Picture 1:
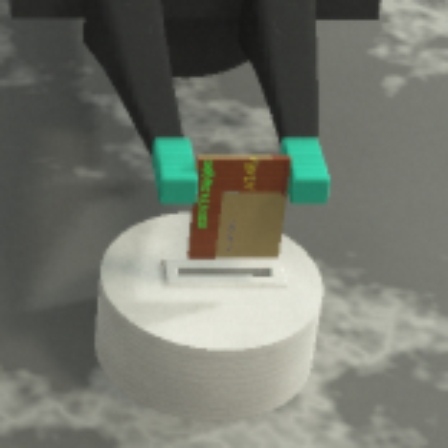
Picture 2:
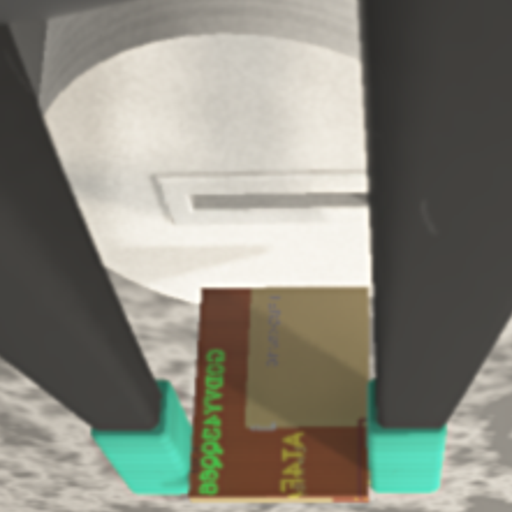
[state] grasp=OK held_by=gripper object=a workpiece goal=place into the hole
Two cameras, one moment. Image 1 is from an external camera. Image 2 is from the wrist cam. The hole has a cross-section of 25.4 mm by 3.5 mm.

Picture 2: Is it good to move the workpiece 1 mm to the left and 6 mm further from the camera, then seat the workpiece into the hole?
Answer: Not yet. That move goes the wrong way. Move the workpiece 1 mm to the left and 6 mm nearer to the camera. Then guide it straight in.
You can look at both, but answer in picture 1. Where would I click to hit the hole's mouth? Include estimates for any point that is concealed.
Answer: (225, 271)
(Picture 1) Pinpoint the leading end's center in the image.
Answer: (232, 256)
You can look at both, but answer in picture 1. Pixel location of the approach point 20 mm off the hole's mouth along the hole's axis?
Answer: (232, 211)
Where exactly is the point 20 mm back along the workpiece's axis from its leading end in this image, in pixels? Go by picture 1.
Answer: (239, 195)
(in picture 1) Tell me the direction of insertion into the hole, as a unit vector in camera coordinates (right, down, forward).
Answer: [-0.04, 0.82, 0.57]
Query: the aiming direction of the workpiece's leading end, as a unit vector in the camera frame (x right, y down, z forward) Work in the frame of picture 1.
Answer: [-0.03, 0.83, 0.55]
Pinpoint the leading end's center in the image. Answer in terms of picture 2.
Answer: (285, 289)
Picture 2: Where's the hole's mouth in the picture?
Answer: (280, 202)
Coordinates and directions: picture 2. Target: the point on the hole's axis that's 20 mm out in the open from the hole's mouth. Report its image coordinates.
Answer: (277, 331)
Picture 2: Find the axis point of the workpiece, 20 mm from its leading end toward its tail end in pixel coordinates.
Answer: (281, 418)
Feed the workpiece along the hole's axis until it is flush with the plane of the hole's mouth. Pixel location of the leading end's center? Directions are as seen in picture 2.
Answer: (287, 230)
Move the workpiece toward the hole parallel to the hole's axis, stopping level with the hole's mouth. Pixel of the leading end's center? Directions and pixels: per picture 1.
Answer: (229, 285)
